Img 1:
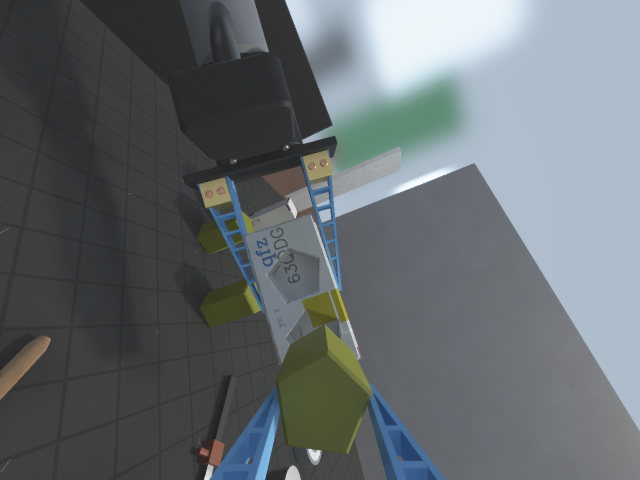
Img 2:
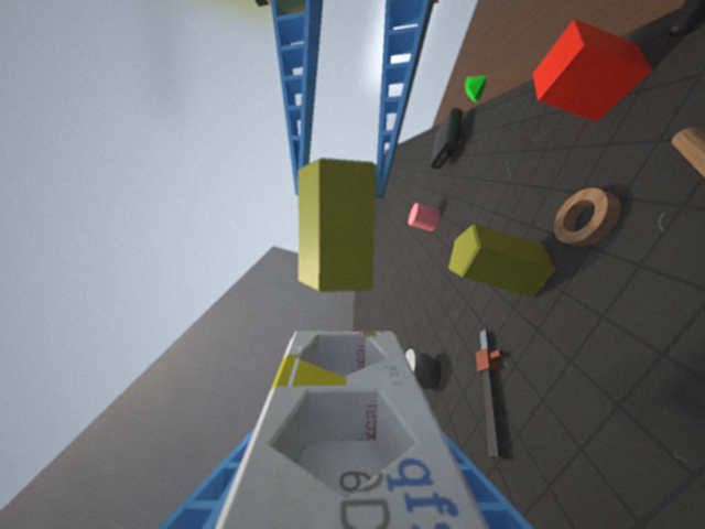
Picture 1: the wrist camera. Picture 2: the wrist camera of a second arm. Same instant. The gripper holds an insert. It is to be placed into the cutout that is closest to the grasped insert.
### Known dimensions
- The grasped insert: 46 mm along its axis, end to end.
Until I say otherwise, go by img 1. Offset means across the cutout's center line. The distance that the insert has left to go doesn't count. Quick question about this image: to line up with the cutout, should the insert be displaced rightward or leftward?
It should be displaced leftward.
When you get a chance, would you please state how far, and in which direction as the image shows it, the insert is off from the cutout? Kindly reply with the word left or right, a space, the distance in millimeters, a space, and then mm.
right 3 mm
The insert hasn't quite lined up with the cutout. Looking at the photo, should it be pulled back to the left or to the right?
It should be pulled back to the left.
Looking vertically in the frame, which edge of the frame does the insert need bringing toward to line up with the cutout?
The top edge
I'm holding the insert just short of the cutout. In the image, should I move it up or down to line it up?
up
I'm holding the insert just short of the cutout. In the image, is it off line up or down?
down
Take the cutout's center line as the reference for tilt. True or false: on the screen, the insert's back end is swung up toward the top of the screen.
False
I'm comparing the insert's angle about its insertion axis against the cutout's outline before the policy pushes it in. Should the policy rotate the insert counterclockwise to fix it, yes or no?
Yes.
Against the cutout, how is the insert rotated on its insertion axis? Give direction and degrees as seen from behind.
Clockwise 26°
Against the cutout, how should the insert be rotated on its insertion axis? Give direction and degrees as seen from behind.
Anticlockwise 26°
